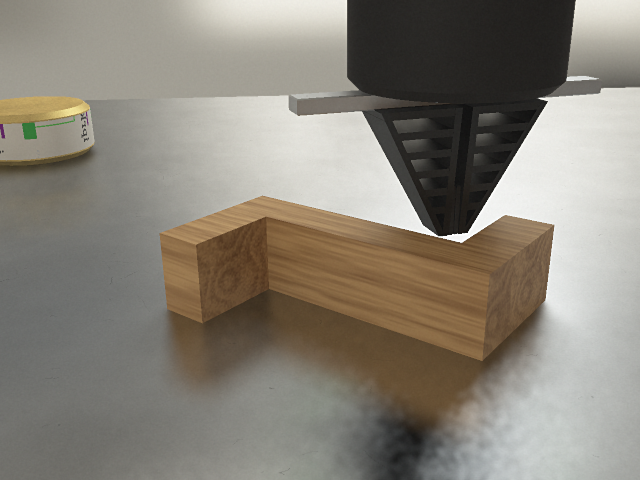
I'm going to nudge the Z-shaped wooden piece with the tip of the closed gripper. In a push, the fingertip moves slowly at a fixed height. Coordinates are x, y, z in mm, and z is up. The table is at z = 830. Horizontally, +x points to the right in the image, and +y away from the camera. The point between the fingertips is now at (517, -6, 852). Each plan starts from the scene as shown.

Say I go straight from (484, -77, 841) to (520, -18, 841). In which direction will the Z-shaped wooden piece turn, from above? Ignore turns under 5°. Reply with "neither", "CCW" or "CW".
CCW

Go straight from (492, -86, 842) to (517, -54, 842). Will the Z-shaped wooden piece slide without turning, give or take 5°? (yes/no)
no

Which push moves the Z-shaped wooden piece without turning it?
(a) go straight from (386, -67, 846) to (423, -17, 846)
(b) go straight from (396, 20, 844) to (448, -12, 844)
(b)
